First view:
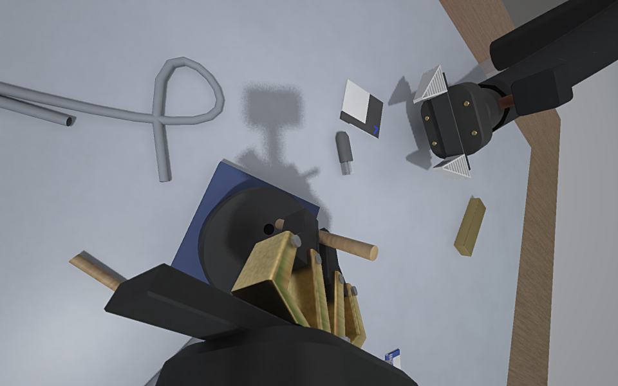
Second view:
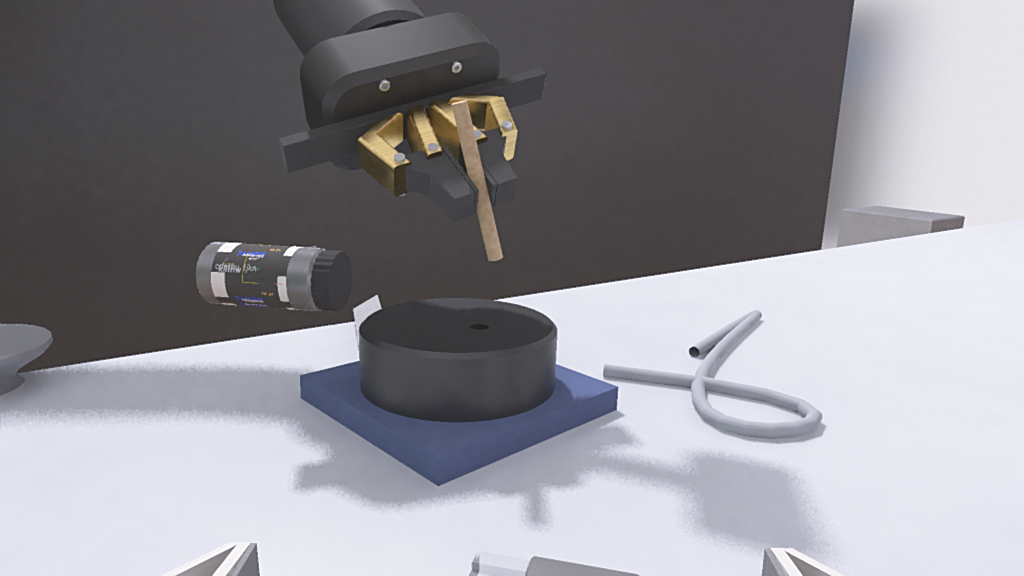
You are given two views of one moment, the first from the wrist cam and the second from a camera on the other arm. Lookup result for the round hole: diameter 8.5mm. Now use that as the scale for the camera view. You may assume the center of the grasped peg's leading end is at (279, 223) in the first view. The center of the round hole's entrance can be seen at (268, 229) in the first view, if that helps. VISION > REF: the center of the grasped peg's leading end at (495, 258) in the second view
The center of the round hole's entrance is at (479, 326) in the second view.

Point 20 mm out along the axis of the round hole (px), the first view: (279, 230)
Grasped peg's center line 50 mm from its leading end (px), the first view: (342, 243)
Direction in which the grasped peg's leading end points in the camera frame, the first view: [-0.68, -0.08, 0.73]
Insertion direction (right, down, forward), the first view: [-0.50, 0.09, 0.86]
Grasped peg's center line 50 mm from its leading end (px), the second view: (468, 143)
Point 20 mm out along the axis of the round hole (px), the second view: (480, 282)
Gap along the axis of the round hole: 30.3 mm
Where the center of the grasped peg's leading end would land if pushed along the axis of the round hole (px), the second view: (493, 326)
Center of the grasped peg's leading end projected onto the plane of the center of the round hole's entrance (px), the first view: (263, 222)

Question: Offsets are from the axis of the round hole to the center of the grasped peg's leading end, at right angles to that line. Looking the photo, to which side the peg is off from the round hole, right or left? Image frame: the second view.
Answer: Right

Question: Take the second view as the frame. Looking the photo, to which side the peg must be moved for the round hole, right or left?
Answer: Left

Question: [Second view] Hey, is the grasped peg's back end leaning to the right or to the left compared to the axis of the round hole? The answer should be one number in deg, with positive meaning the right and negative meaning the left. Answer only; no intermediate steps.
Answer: -14

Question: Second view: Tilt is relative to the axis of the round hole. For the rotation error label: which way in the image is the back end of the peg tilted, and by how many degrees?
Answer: Left, 14°

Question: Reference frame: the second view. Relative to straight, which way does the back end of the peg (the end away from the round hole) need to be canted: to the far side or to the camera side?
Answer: Far side

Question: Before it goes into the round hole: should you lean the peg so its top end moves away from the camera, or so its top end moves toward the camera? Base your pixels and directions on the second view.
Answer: away

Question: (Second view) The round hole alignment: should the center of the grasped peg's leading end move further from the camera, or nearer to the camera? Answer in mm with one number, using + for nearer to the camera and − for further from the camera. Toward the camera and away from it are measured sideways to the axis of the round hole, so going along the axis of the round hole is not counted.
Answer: 1.3

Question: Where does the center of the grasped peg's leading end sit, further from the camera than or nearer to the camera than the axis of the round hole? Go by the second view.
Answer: Further

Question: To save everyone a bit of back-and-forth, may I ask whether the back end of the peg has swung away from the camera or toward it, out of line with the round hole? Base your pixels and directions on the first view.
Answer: Away

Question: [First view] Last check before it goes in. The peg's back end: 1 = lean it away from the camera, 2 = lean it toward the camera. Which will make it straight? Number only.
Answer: 2
